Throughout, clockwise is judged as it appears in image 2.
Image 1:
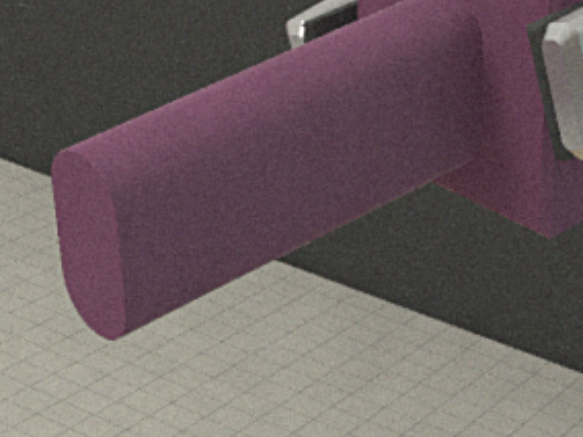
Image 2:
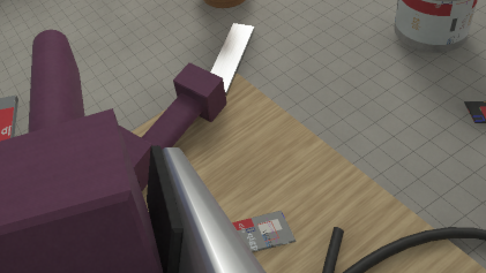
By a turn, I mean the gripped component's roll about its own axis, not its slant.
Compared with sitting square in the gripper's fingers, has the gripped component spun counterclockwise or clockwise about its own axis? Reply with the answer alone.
counterclockwise
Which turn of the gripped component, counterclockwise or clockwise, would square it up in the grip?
clockwise
